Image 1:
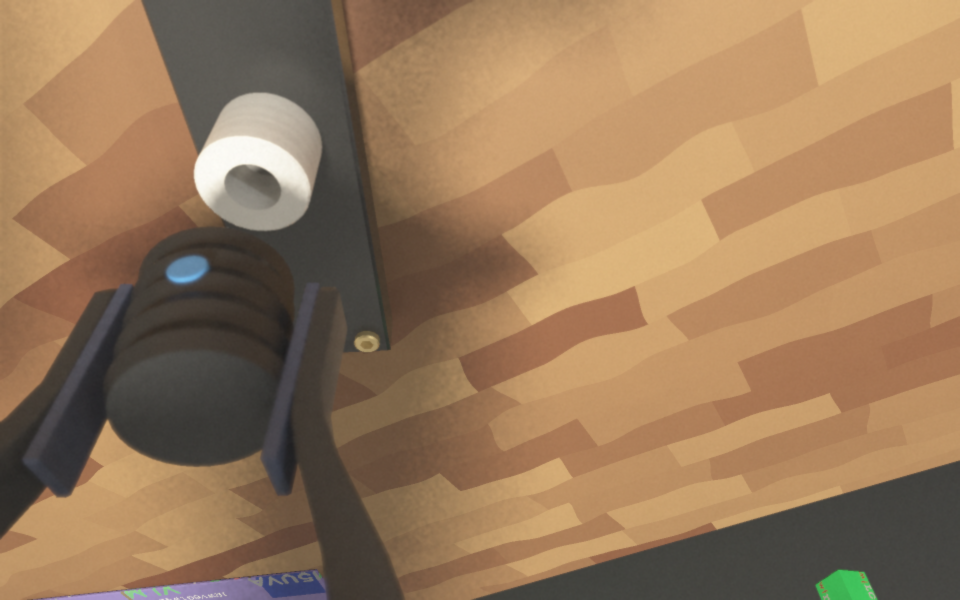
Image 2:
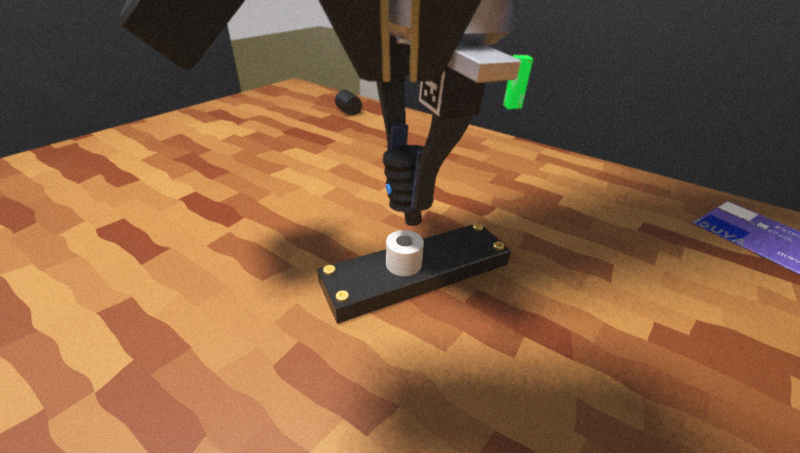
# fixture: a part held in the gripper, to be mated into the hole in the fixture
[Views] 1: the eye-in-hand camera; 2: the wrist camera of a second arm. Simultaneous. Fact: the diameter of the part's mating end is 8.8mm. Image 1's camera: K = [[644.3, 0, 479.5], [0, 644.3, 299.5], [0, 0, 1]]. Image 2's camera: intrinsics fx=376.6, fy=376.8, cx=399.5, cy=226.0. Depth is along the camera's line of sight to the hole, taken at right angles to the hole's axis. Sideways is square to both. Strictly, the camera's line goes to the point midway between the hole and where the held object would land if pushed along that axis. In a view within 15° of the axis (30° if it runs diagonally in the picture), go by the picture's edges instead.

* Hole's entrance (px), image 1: (252, 187)
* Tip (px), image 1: (225, 248)
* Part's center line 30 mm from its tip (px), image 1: (206, 370)
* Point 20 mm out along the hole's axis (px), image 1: (227, 258)
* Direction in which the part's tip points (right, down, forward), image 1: [-0.22, -0.61, 0.76]
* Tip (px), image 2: (413, 221)
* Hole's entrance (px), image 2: (405, 240)
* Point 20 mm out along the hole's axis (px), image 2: (406, 210)
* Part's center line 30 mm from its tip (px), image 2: (407, 167)
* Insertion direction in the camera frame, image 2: [-0.04, 0.81, 0.59]
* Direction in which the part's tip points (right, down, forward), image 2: [0.12, 0.86, 0.49]
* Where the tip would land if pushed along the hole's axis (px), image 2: (412, 242)
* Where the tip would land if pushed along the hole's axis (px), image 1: (242, 201)
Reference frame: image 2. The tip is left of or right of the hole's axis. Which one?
Right
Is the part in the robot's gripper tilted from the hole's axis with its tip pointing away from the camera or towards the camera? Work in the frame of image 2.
Towards
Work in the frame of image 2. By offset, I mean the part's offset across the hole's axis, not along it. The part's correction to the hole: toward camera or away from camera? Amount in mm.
Away from camera, 0.9 mm.
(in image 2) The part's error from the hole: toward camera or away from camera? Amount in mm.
Toward camera, 0.9 mm.
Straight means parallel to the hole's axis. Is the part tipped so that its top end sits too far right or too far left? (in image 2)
left
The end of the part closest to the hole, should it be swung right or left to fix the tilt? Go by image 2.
It should be swung left.
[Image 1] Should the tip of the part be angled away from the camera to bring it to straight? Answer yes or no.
no
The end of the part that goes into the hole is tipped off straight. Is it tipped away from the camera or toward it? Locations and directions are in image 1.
away
